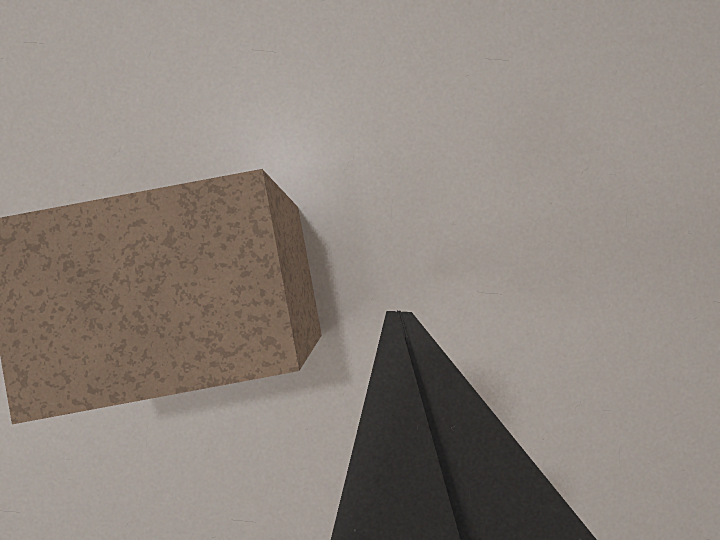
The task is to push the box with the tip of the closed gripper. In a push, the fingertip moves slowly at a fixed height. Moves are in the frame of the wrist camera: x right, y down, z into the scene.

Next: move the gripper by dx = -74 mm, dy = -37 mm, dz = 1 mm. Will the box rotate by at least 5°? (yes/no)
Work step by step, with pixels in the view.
The push goes from [397, 321] to [235, 240].
In the view, it goes mostly left.
The center of mass is at [187, 291]. Projected to the push's height, it's at [152, 294].
The push's line passes above the center of mass.
Pushing left, above the center of mass, turns it counterclockwise.
Answer: yes

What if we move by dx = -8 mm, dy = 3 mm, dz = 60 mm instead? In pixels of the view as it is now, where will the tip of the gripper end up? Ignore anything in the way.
[374, 310]

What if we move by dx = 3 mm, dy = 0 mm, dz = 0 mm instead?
[404, 321]

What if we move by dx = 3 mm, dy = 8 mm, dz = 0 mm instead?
[404, 338]

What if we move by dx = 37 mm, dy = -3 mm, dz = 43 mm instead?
[450, 304]

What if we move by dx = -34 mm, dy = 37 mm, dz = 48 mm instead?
[332, 368]

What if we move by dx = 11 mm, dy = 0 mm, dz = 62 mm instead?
[403, 305]
